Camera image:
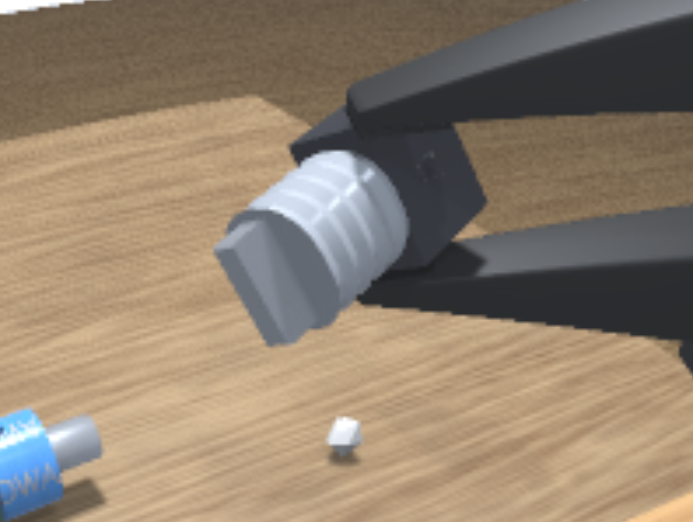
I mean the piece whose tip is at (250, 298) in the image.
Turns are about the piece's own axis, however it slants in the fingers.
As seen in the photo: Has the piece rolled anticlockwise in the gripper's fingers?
yes

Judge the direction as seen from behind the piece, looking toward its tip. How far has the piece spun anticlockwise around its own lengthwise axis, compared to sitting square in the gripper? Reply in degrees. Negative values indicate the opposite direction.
-31

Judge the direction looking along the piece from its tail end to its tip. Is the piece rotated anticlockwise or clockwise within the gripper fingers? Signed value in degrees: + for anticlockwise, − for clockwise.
-31
